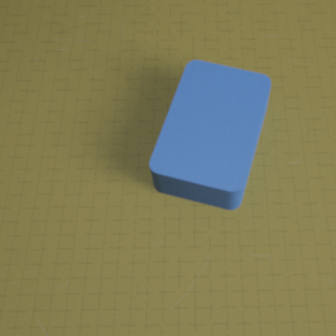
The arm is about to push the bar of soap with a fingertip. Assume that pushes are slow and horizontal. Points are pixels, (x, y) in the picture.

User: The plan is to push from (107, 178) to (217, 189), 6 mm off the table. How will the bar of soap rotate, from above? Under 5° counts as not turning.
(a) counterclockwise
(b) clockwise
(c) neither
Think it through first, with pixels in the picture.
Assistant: In the picture, it goes mostly right.
The center of mass is at (212, 132). Projected to the push's height, it's at (212, 137).
The push's line passes below the center of mass.
Pushing right, below the center of mass, turns it counterclockwise.
Answer: a
